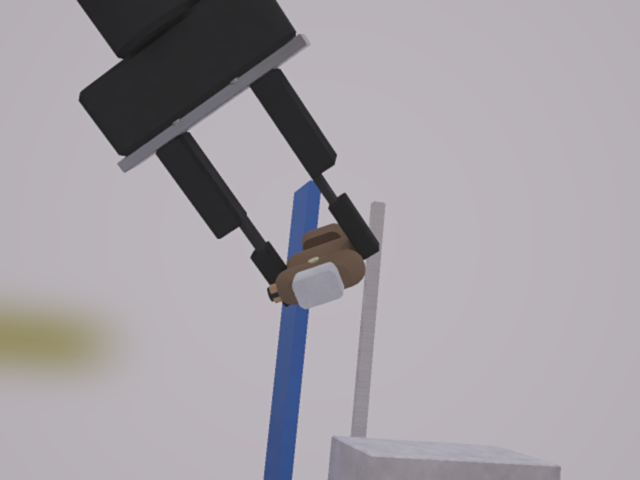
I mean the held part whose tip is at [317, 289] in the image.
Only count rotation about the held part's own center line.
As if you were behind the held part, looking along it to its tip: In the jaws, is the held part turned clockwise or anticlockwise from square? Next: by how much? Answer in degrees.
13° anticlockwise
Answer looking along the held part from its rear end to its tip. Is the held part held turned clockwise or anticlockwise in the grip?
anticlockwise
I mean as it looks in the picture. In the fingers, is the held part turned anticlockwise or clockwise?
clockwise
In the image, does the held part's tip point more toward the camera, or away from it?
toward
